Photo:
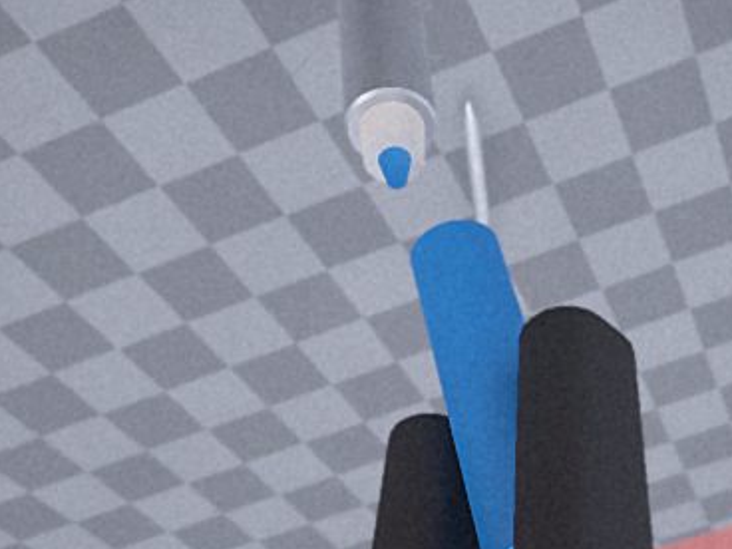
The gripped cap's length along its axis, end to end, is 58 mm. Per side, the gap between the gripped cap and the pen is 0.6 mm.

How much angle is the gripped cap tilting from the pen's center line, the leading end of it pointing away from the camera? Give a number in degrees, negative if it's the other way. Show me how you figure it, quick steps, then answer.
Leading end at (454, 252)
30 mm back along its center line: (495, 396)
If it were straight, that would be at (475, 397)
The difference has a component of 2.0 px away from the camera
At about 4.3 px/mm, that's 2.0 / 4.3 = 0.5 mm
Its rear end leans asin(0.5 / 30) = 1° that way, so its leading end points towards the camera
Final answer: -1
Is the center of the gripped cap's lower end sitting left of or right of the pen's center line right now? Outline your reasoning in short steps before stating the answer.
Leading end at (454, 252), pen at (396, 181)
Gap along the axis ≈ 7.7 mm
Pushed straight on, it lands at (450, 220)
Its miss has a component of 47.9 px right
Scale that way ≈ 6.2 px/mm
Offset = 47.9 / 6.2 = 7.7 mm
Final answer: right
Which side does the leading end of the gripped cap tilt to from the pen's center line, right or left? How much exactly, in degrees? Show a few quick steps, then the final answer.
Leading end at (454, 252)
30 mm back along its center line: (495, 396)
If it were straight, that would be at (475, 397)
The difference has a component of 20.1 px right
At about 6.97 px/mm, that's 20.1 / 6.97 = 2.9 mm
Its rear end leans asin(2.9 / 30) = 6° that way, so its leading end points left
Final answer: left, 6 deg
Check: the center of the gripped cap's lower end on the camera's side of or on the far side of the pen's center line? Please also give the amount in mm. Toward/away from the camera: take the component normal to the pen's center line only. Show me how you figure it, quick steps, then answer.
Leading end at (454, 252), pen at (396, 181)
Gap along the axis ≈ 7.7 mm
Pushed straight on, it lands at (450, 220)
Its miss has a component of 43.9 px away from the camera
Scale that way ≈ 4.73 px/mm
Offset = 43.9 / 4.73 = 9.3 mm
Final answer: far side, 9.3 mm
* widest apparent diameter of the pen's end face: 21 px
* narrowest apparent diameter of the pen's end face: 16 px
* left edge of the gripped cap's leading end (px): (410, 260)
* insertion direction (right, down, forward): [-0.15, -0.77, 0.62]
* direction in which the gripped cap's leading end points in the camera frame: [-0.24, -0.76, 0.60]
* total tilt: 6 deg
